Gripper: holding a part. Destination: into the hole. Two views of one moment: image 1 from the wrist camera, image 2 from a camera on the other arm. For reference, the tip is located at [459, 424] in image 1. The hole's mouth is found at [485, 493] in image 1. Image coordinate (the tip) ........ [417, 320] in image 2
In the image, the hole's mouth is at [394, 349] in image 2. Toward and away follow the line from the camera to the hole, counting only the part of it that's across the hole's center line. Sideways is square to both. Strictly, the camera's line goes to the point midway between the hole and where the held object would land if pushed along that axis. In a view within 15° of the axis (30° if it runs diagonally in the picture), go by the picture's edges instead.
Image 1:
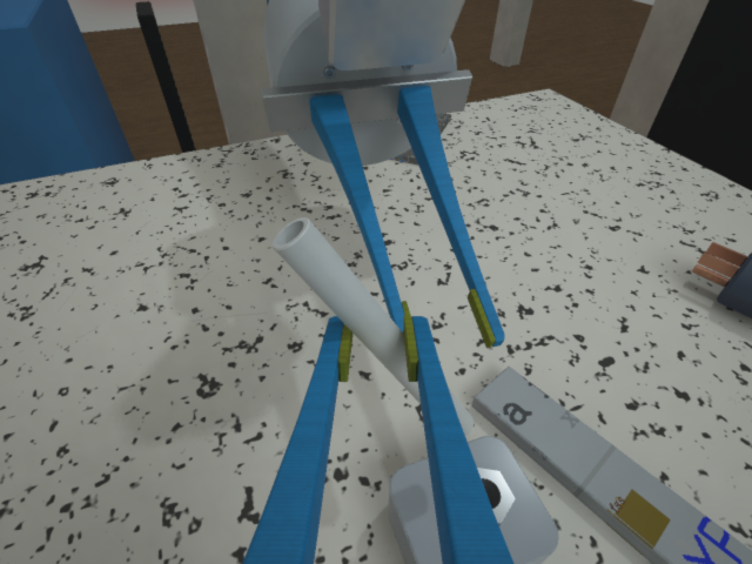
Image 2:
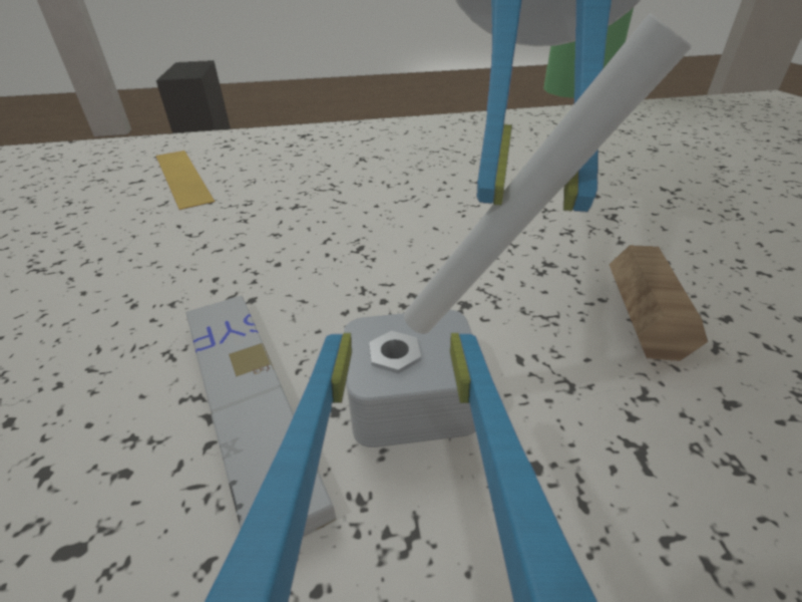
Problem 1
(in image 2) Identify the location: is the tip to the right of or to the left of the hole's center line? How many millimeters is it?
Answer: right, 6.8 mm
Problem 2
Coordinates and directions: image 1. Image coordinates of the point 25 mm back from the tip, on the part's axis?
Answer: [420, 380]
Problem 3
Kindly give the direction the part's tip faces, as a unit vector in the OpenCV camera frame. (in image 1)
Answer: [0.51, 0.64, 0.58]
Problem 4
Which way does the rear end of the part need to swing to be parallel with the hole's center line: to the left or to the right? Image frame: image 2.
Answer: left
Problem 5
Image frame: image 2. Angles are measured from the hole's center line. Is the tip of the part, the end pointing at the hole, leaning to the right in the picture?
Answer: No
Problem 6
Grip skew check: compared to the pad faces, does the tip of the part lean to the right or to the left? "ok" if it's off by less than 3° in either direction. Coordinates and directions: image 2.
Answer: left
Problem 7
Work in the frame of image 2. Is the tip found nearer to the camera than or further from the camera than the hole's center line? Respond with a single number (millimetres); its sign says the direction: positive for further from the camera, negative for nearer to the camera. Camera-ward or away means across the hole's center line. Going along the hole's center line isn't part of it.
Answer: -12.8
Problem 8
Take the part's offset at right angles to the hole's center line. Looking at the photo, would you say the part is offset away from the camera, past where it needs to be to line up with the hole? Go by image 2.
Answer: No
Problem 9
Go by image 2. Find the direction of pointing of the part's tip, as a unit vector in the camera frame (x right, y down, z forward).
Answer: [-0.48, 0.60, 0.64]
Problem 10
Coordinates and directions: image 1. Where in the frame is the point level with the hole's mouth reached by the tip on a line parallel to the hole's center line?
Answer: [450, 458]
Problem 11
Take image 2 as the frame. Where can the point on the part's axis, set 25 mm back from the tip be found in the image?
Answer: [472, 257]
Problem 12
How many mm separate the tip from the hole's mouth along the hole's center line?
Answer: 22.3 mm
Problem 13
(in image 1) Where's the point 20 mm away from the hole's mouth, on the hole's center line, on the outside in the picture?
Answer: [498, 465]
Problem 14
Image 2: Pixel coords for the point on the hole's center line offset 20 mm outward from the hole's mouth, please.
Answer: [392, 298]
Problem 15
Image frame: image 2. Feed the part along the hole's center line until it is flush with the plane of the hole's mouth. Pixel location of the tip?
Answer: [417, 379]
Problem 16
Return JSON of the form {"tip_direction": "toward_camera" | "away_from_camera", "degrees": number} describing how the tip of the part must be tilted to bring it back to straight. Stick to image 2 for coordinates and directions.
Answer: {"tip_direction": "toward_camera", "degrees": 9}
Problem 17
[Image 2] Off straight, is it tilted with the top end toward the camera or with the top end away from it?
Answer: Top toward
